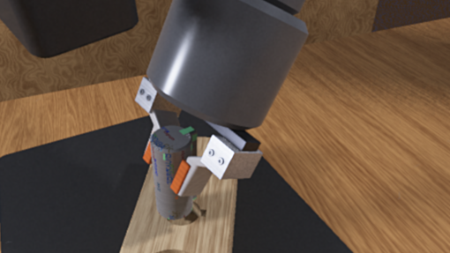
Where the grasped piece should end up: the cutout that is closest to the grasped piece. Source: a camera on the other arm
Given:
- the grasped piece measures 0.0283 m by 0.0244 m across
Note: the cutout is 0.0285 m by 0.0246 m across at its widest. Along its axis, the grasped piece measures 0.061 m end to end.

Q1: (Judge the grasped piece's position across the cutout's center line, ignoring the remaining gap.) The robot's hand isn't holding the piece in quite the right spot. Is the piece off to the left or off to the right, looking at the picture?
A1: It's off to the left.
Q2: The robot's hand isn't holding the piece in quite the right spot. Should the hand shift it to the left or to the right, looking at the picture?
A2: It should shift it to the right.
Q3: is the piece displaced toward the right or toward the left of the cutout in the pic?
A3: toward the left
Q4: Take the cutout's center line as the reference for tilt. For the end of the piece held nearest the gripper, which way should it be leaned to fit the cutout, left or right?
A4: left
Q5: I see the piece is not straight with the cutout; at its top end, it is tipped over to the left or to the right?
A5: It is tipped to the right.
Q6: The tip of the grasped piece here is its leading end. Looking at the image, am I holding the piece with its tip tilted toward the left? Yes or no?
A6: Yes
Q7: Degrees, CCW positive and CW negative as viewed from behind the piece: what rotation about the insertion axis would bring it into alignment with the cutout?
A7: -43°
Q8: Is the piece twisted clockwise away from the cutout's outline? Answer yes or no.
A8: No
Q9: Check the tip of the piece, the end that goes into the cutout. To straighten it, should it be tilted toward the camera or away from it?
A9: Toward the camera
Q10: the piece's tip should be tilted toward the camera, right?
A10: yes
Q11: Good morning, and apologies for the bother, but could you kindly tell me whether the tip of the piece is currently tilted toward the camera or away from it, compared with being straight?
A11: Away
